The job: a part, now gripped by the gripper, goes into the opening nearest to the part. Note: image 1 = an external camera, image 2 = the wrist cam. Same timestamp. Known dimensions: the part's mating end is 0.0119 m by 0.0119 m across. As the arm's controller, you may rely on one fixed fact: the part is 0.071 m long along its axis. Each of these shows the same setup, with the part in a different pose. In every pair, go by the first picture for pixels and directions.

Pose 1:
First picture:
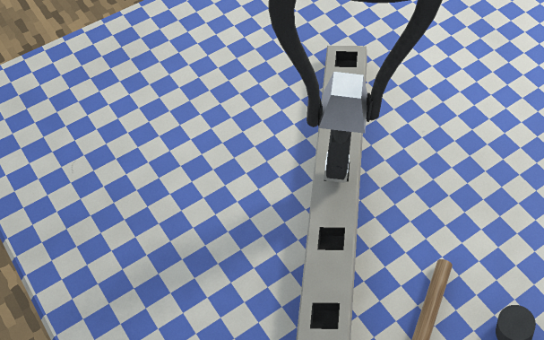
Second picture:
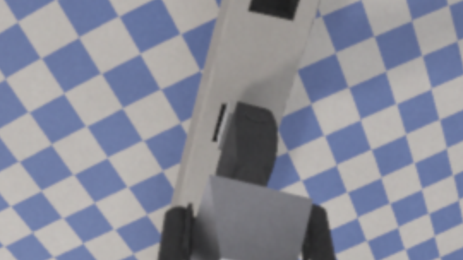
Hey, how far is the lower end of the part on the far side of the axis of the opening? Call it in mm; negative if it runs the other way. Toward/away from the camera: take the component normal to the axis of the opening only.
-4.2

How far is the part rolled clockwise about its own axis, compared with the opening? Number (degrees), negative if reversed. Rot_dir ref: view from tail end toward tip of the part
1

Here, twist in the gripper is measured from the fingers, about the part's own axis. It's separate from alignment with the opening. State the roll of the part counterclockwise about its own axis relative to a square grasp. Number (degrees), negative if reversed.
-17

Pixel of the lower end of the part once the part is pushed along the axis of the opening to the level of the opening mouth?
(335, 177)

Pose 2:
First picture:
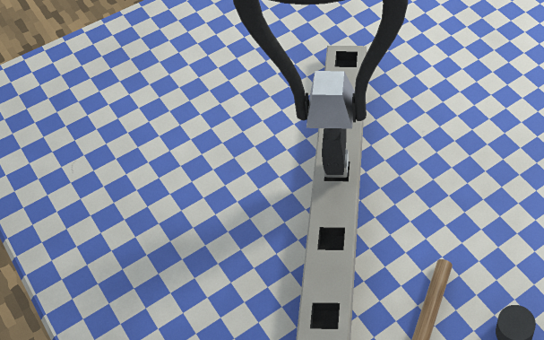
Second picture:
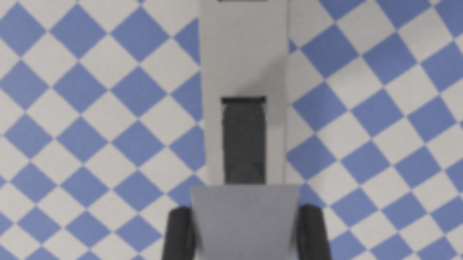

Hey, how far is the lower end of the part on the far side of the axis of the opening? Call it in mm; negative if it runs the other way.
0.0

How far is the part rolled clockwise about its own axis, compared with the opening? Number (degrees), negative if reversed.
0

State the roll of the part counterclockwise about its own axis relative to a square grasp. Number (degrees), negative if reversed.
0

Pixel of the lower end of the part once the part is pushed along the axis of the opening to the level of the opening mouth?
(337, 171)

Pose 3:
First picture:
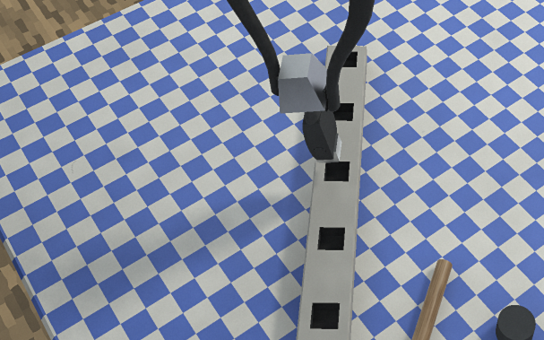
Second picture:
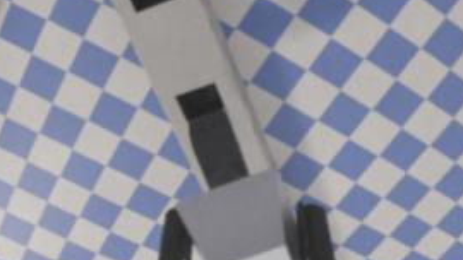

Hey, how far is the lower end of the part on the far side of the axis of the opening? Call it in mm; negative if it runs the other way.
2.8

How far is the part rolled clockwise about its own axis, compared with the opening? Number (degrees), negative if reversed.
3

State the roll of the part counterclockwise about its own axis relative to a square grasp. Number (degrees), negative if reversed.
17

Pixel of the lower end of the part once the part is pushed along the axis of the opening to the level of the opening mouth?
(332, 167)

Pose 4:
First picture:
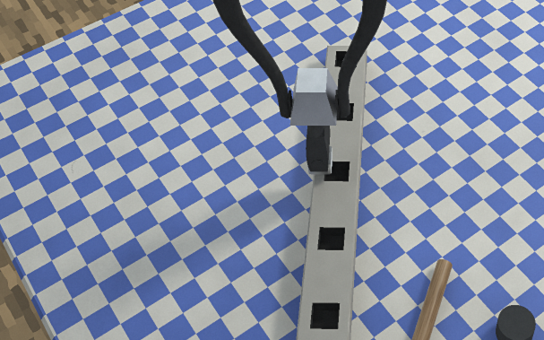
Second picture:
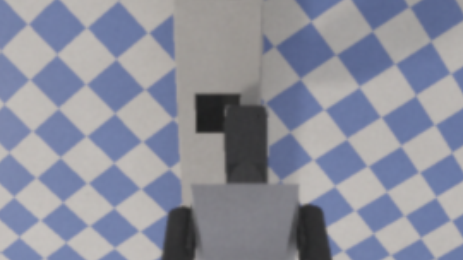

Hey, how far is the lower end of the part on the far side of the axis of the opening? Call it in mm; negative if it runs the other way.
2.3

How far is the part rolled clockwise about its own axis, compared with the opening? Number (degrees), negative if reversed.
-2

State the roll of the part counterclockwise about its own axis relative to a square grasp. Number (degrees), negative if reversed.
0

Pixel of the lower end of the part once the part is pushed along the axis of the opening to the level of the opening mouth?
(321, 169)

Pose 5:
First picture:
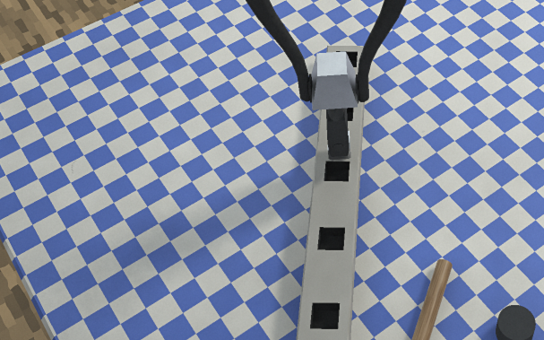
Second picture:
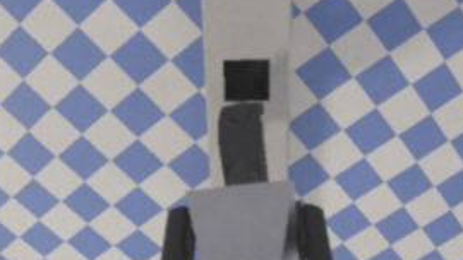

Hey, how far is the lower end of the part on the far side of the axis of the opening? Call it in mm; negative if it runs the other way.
10.3

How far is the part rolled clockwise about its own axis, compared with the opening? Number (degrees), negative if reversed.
-6

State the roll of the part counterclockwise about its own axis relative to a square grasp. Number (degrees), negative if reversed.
6

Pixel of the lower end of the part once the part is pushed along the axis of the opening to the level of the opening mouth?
(339, 155)

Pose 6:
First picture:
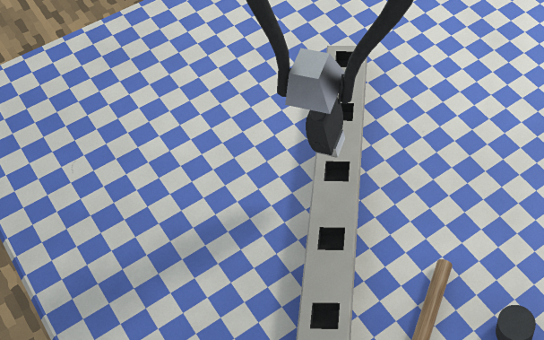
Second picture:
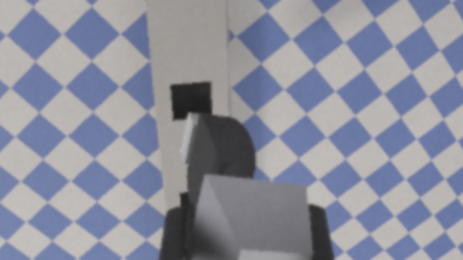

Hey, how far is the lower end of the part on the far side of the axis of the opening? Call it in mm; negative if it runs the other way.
0.3

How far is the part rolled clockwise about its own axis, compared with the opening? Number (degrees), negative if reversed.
16

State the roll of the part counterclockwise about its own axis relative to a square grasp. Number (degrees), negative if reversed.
-15

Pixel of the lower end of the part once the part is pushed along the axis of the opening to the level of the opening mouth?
(333, 171)
